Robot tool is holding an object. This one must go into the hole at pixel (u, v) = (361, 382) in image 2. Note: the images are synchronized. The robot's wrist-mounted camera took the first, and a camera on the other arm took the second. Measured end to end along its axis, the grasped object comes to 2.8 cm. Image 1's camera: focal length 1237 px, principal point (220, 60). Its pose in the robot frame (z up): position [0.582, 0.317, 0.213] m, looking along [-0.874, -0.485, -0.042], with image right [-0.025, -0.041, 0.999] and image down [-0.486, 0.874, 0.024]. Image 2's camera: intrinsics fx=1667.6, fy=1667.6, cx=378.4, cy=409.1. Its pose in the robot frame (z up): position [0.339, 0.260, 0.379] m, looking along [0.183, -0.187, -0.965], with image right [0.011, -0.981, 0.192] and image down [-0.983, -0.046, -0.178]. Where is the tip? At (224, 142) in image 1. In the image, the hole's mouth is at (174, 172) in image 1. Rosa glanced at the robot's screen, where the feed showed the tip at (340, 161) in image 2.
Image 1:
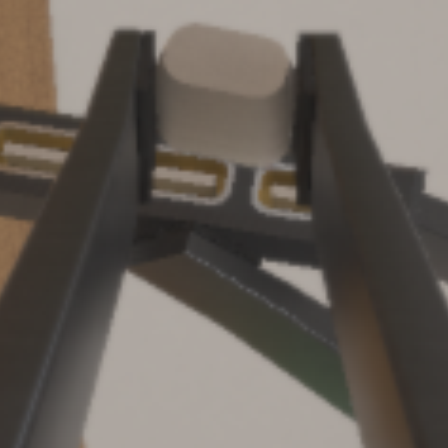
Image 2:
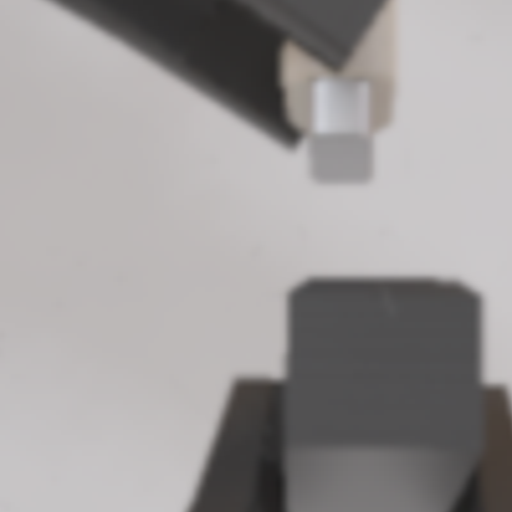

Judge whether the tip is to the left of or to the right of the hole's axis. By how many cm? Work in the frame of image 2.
0.25 cm left

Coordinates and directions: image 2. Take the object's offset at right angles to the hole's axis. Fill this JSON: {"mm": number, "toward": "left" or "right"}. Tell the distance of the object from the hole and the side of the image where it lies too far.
{"mm": 2.5, "toward": "left"}

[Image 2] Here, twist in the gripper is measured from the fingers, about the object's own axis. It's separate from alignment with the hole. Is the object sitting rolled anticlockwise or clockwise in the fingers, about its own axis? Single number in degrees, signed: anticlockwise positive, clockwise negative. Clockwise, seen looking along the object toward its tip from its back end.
-12

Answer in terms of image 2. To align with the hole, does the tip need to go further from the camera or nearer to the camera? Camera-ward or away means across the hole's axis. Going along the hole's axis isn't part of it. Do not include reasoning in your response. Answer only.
Further

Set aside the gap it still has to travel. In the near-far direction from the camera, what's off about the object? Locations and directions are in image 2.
It's too near the camera.

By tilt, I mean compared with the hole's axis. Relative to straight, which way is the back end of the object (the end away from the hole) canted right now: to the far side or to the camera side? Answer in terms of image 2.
Camera side

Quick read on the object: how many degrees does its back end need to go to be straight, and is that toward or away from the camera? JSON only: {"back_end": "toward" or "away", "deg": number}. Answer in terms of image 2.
{"back_end": "away", "deg": 3}
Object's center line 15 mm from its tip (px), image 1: (225, 101)
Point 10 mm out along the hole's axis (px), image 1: (170, 149)
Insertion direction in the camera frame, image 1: [0.05, 0.49, 0.87]
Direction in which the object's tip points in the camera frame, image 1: [0.00, 0.48, 0.88]
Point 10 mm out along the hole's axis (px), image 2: (361, 297)
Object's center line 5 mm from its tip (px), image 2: (341, 117)
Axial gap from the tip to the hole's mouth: 2.25 cm
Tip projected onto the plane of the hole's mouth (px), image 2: (338, 359)
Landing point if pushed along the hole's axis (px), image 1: (230, 196)

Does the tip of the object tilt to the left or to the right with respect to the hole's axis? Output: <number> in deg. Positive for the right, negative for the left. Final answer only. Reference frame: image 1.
-3

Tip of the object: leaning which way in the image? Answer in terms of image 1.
Left
